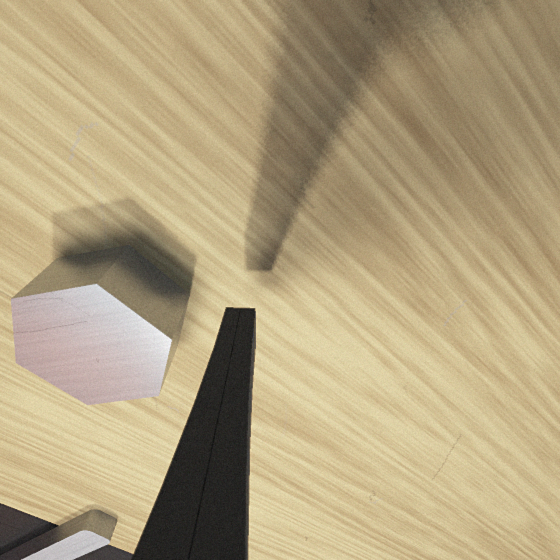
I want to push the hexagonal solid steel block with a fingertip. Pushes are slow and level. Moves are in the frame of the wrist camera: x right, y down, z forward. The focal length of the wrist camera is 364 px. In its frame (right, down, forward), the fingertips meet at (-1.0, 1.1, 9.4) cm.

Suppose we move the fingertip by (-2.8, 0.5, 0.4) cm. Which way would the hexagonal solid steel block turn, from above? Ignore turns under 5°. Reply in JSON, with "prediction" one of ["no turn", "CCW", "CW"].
{"prediction": "no turn"}

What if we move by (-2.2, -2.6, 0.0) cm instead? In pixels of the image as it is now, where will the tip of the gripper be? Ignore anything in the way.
(156, 218)

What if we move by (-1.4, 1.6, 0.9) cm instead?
(194, 374)
